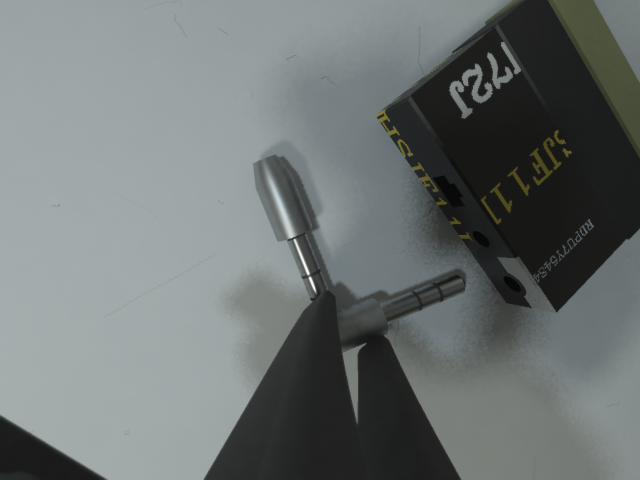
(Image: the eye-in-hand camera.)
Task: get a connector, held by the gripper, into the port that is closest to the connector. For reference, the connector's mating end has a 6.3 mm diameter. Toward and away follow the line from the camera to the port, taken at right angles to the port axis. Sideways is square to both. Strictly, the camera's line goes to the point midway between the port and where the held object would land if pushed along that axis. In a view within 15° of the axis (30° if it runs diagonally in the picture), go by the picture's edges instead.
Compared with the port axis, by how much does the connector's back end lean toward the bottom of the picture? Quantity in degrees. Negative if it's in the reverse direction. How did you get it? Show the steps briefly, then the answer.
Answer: Tip at (461, 282)
30 mm back along its center line: (378, 316)
If it were straight, that would be at (394, 346)
The difference has a component of 33.2 px toward the top of the picture
At about 3.39 px/mm, that's 33.2 / 3.39 = 9.8 mm
Its back end leans asin(9.8 / 30) = 19° that way, so its tip points toward the bottom of the picture
So: -19

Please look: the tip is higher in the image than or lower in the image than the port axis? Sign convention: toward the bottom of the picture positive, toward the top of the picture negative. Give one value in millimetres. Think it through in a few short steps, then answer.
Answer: Tip at (461, 282), port at (481, 239)
Gap along the axis ≈ 14.3 mm
Pushed straight in, it lands at (491, 254)
Its miss has a component of 17.8 px toward the bottom of the picture
Scale that way ≈ 3.19 px/mm
Offset = 17.8 / 3.19 = 5.6 mm
So: 5.6

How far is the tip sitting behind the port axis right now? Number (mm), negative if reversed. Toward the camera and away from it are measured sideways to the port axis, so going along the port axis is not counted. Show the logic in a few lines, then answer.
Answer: Tip at (461, 282), port at (481, 239)
Gap along the axis ≈ 14.3 mm
Pushed straight in, it lands at (491, 254)
Its miss has a component of 4.2 px away from the viewer
Scale that way ≈ 1.42 px/mm
Offset = 4.2 / 1.42 = 3.0 mm
So: 3.0

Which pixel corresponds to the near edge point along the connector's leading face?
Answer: (464, 280)

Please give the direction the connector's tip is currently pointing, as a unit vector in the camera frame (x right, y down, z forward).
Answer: [0.91, -0.31, 0.27]

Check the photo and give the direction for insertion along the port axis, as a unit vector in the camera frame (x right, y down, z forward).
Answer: [0.74, -0.63, 0.23]

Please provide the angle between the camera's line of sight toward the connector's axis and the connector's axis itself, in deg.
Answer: 61
